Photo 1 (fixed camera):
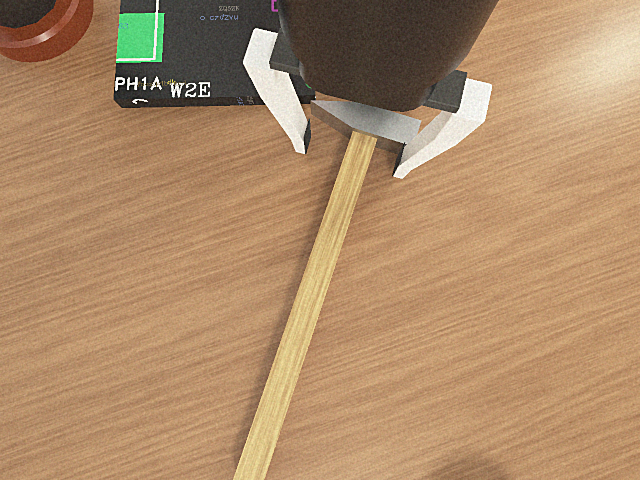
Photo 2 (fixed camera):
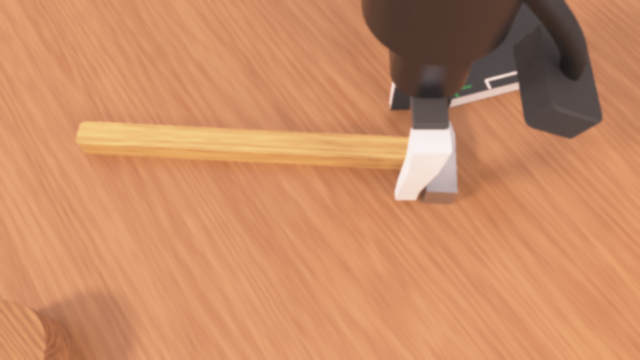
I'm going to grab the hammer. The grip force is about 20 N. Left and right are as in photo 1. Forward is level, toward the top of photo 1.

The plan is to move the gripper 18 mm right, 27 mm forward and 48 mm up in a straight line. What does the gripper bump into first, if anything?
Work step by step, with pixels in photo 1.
Path of the gripper's tip: (351, 156) to (384, 85)
Height above the table: 5 mm to 53 mm
After 10 mm, a finger hits the hammer at (413, 146).
Answer: The hammer
